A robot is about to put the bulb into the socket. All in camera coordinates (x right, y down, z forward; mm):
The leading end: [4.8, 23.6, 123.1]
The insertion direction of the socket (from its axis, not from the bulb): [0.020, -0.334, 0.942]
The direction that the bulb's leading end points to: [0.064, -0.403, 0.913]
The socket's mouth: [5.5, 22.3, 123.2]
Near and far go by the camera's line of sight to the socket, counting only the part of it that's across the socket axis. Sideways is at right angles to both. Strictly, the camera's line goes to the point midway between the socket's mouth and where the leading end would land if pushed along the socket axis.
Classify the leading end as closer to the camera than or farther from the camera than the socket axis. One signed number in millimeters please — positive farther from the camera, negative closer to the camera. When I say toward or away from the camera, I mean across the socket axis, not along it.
1.0
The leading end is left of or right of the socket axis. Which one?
Left
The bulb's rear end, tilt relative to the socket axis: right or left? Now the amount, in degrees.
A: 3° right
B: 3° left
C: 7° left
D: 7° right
B
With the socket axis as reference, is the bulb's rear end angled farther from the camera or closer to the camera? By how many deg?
Farther, 4°
